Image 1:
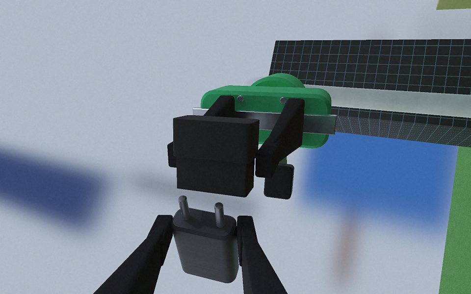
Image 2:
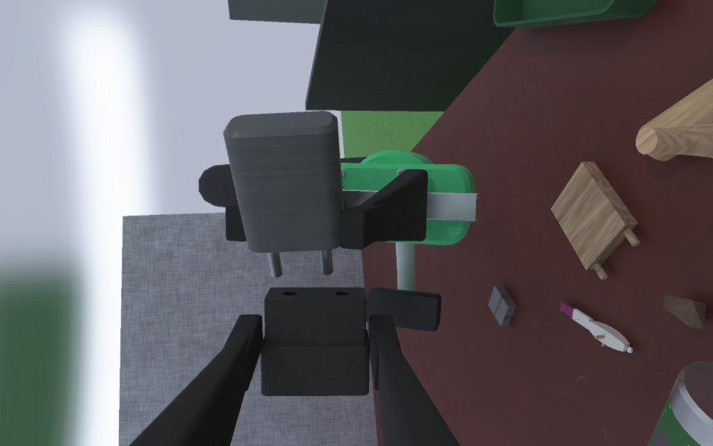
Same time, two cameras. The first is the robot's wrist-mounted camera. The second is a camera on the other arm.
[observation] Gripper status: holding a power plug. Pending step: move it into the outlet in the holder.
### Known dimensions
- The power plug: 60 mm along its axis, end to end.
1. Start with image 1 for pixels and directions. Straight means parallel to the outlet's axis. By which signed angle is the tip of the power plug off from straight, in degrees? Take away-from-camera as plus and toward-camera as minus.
-27°
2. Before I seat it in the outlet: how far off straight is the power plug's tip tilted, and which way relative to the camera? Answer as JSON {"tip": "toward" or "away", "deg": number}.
{"tip": "toward", "deg": 27}
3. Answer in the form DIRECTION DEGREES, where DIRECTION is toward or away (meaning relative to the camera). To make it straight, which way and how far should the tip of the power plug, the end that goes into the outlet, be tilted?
away 27
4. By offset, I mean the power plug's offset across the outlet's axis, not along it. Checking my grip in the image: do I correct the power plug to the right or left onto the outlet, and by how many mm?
Right, 7.6 mm
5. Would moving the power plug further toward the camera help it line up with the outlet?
No
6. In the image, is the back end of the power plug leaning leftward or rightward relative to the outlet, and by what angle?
Rightward, 6°
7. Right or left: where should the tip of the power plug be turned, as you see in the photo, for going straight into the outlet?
right
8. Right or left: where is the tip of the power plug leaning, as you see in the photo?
left
